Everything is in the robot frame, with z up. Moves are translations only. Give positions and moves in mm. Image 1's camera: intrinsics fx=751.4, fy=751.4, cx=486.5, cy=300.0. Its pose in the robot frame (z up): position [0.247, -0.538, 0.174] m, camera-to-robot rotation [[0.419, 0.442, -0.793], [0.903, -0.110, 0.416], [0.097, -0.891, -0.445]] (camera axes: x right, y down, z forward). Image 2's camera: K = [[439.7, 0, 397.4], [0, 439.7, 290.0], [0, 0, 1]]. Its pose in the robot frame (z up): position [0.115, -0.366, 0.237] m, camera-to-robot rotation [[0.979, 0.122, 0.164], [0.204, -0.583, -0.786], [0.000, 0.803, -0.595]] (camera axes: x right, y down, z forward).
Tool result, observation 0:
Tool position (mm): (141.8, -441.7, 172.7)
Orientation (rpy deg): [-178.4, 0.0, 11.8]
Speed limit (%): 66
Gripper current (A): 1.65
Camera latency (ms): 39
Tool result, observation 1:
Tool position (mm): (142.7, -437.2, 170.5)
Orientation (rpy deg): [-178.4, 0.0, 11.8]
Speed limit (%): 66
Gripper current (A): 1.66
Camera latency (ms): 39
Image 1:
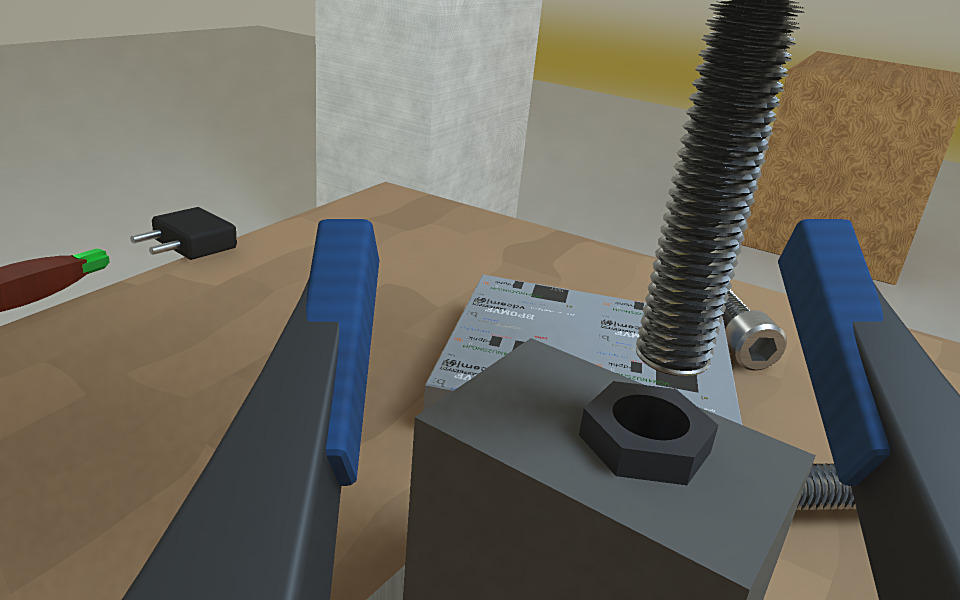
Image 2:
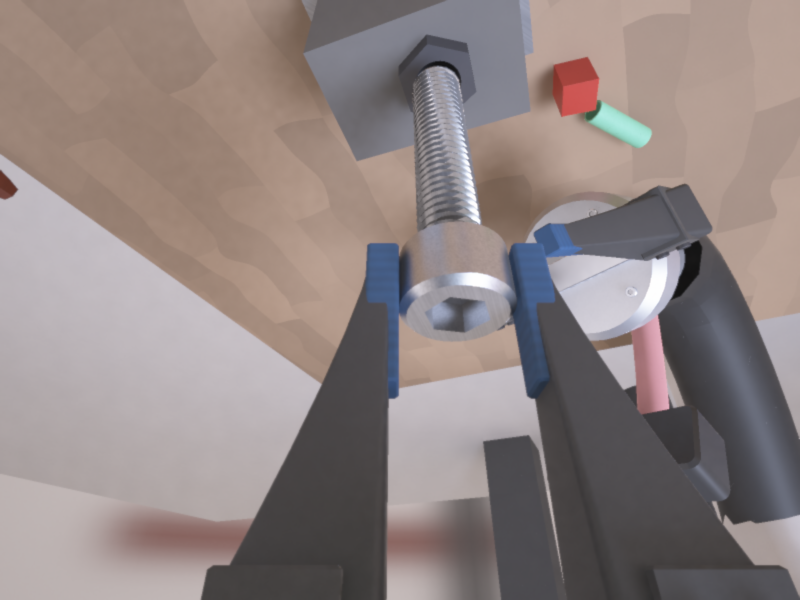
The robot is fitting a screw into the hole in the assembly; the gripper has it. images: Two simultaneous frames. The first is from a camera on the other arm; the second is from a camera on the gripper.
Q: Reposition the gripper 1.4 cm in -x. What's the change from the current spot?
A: (-14.0, 0.0, 0.0)
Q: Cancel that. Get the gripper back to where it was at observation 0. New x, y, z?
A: (141.8, -441.7, 172.7)
